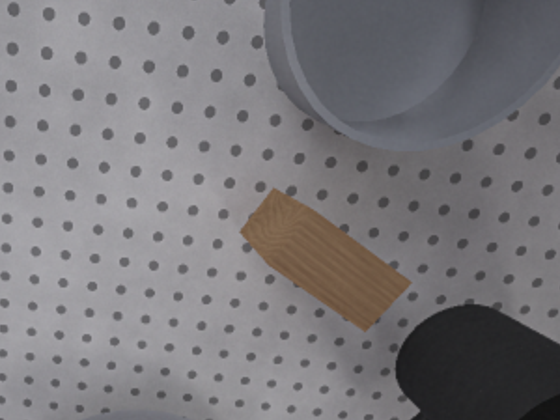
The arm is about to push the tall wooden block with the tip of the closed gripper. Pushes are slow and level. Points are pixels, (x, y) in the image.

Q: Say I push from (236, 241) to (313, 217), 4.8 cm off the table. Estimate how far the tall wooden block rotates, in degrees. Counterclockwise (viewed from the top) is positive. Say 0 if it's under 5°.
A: -28

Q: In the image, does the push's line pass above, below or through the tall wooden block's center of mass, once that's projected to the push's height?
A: Above it

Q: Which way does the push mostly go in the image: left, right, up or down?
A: right
